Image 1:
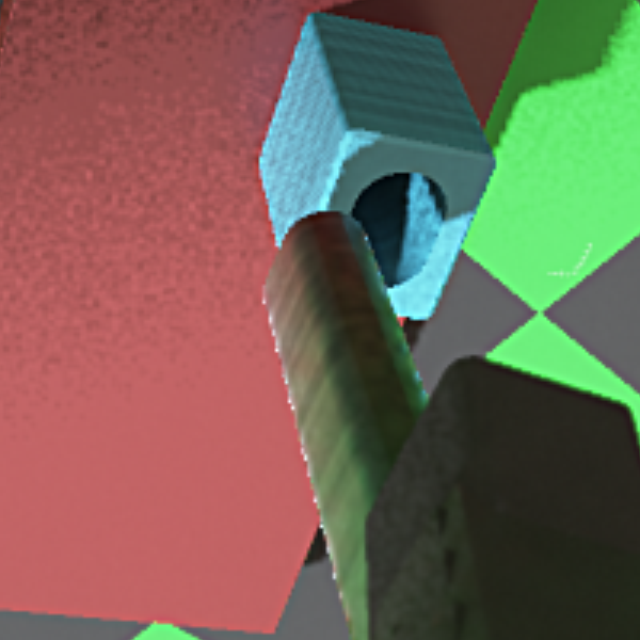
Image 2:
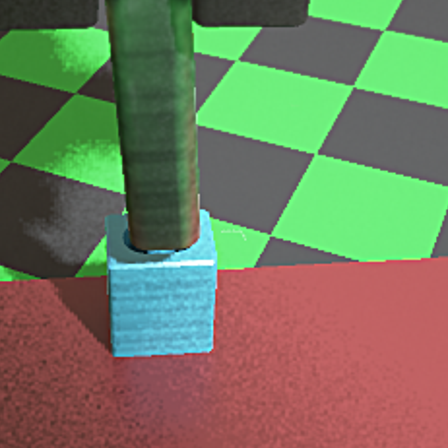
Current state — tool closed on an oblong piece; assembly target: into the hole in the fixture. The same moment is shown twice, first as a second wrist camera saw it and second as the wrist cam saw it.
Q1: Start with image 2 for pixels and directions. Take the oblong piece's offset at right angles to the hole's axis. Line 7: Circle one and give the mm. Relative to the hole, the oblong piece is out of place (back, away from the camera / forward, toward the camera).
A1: Forward, toward the camera, 5.9 mm
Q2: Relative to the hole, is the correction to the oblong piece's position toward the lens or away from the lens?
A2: Away from the lens
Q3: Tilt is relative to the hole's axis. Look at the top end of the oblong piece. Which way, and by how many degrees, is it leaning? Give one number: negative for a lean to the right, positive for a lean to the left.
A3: +3°
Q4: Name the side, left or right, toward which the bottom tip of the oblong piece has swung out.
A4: right
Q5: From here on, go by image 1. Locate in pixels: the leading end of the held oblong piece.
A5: (315, 268)
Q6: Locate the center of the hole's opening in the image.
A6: (391, 232)
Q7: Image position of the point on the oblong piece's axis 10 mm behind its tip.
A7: (347, 370)
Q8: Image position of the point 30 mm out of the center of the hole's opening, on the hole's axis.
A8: (513, 596)
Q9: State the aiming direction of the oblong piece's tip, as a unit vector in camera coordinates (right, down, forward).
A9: [-0.17, -0.52, 0.83]
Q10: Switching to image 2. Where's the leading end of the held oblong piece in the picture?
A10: (164, 234)
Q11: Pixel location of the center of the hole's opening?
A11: (159, 236)
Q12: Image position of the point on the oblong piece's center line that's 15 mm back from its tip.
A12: (157, 123)
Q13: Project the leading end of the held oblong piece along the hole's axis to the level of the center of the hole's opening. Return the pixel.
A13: (164, 269)
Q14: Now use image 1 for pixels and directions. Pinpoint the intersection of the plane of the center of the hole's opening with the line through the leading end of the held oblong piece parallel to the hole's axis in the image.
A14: (301, 217)
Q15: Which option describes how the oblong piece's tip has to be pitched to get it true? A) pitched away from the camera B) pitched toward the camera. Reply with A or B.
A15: B
